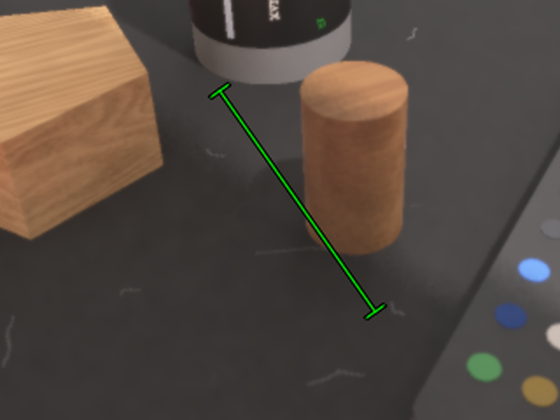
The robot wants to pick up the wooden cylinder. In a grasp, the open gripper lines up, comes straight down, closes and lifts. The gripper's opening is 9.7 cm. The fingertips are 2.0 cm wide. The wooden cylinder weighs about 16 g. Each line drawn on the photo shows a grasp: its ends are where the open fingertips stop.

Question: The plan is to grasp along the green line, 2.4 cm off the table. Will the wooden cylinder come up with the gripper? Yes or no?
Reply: No
